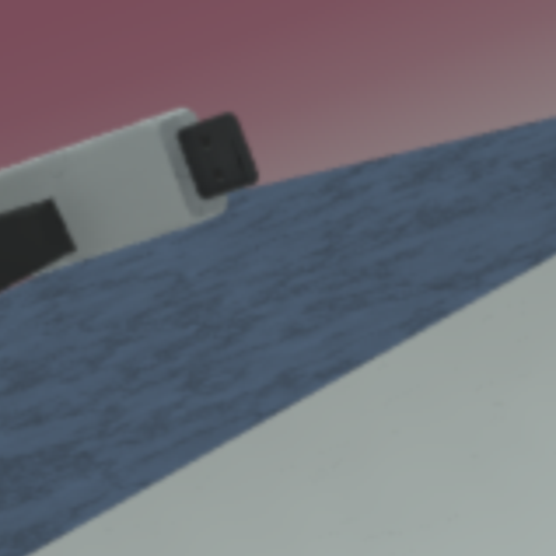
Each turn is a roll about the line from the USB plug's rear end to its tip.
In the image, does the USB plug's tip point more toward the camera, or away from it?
toward
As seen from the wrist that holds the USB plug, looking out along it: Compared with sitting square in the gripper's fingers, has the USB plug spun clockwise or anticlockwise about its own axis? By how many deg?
4.2° anticlockwise
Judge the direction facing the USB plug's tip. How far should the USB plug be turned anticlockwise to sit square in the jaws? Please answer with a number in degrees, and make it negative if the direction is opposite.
+4.2
